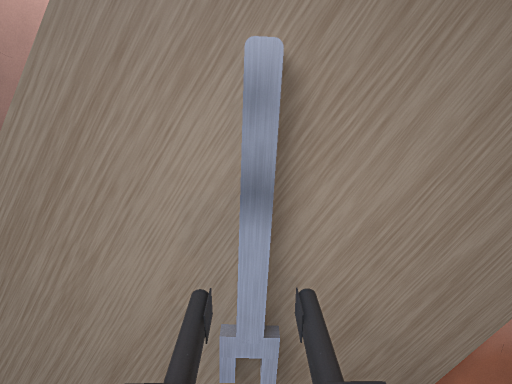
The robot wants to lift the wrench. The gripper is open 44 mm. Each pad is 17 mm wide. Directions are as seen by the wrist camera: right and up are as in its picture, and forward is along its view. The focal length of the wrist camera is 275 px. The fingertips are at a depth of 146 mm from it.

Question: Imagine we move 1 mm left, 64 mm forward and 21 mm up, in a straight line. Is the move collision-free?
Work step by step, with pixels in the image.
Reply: Path of the gripper's tip: (253, 300) to (253, 239)
Height above the table: 31 mm to -37 mm
After 31 mm, a finger hits the table at (289, 255).
Answer: No

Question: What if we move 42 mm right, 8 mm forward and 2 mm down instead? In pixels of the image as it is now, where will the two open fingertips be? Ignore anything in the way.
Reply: (289, 298) and (367, 298)

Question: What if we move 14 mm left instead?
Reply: (185, 301) and (269, 300)

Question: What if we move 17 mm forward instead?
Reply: (216, 289) and (291, 288)

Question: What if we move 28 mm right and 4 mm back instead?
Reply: (266, 304) and (351, 303)
